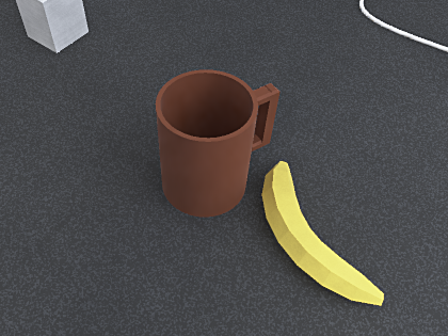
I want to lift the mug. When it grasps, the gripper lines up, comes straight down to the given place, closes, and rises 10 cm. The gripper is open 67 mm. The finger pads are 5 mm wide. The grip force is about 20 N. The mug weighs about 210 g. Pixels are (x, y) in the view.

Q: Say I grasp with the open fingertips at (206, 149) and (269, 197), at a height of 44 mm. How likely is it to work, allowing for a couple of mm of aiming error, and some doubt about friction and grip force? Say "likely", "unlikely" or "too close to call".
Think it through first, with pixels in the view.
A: Way in: clear.
The fingers overlap it by 50 mm from their tips.
Width at the pads: 3 mm
Once gripped, the pads press on it head-on.
Weight: about 210 g
Center of mass: (211, 148), 35 mm horizontally from the middle of where it's gripped
The pads can hold that.
Answer: likely
